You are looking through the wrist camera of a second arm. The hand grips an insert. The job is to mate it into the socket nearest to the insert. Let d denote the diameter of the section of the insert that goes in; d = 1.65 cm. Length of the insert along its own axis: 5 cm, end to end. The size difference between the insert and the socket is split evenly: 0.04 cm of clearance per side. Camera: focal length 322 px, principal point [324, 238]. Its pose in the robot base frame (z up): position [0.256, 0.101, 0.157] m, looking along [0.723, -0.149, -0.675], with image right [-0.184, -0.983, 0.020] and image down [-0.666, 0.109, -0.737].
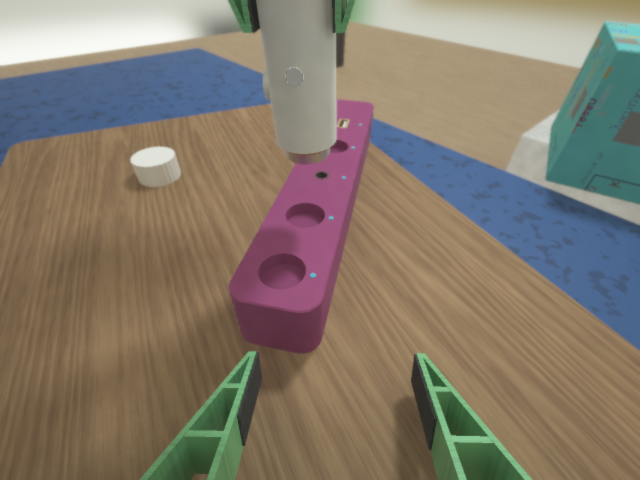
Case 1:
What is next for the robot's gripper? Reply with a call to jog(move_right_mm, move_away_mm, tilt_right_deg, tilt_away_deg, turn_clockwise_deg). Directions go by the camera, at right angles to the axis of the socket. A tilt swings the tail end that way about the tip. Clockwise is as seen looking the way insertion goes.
jog(-1.4, 1.8, 3, 1, 0)

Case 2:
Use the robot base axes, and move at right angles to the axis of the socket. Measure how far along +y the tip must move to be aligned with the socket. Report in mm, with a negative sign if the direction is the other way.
1

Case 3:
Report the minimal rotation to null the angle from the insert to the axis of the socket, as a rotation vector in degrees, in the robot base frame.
[3, 1, 0]

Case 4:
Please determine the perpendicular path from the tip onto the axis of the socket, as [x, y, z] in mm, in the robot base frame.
[2.0, 1.1, 0.0]
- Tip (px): [307, 153]
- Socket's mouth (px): [305, 214]
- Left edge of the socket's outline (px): [285, 215]
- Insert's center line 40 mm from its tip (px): [298, 26]
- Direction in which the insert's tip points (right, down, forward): [0.03, 0.72, 0.70]
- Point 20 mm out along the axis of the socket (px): [304, 174]
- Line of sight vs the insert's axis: 61 degrees
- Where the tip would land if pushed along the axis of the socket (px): [308, 217]
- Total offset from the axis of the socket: 2 mm
